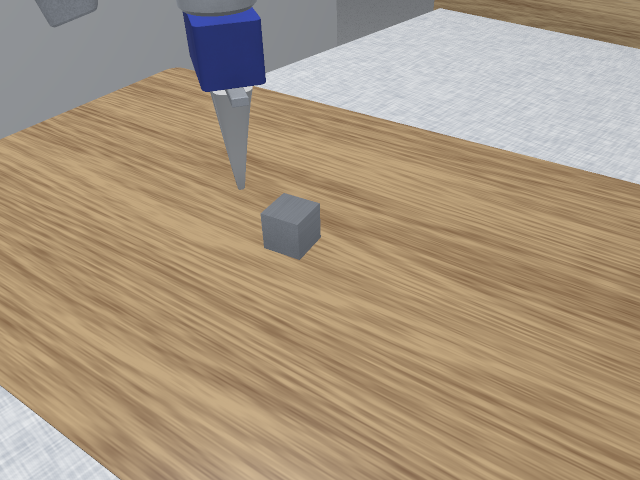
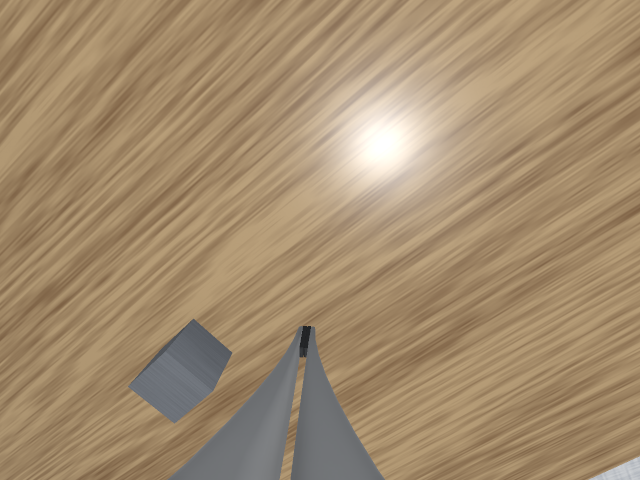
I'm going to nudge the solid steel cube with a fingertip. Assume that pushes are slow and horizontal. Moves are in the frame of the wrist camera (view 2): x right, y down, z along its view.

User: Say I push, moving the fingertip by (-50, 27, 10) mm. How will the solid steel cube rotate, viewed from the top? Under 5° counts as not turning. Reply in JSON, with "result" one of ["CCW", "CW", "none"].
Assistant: {"result": "CW"}
